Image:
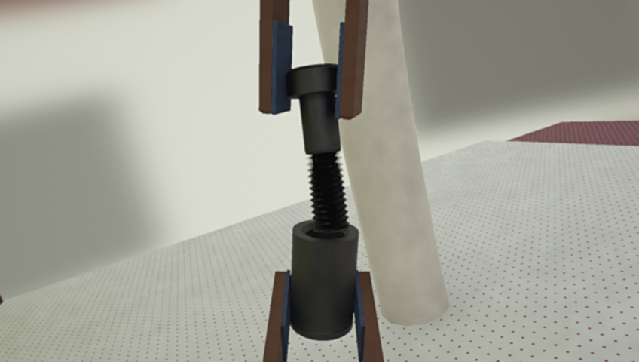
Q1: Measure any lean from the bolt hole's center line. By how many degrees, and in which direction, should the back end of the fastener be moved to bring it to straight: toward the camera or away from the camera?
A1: 9°, toward the camera
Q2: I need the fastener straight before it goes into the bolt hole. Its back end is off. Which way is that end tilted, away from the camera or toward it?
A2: Away from the camera.
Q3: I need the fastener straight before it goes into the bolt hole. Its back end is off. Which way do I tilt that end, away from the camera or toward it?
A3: Toward the camera.
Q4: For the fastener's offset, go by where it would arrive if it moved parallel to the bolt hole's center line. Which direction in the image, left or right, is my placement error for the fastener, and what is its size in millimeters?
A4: Right, 1.6 mm
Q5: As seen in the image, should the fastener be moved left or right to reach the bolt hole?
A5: Left
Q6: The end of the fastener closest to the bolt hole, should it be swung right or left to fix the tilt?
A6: It should be swung left.
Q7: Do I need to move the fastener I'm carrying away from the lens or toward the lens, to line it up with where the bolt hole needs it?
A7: I need to move it away from the lens.
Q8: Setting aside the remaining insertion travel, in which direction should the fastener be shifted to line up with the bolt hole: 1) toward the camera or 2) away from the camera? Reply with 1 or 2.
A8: 2
